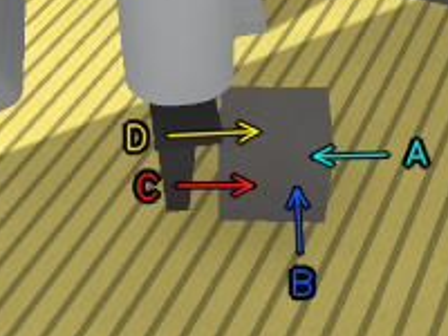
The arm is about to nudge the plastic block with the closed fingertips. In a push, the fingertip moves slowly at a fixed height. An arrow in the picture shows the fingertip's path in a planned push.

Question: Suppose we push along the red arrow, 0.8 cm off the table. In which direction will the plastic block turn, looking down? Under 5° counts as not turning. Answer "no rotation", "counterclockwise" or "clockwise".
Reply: counterclockwise
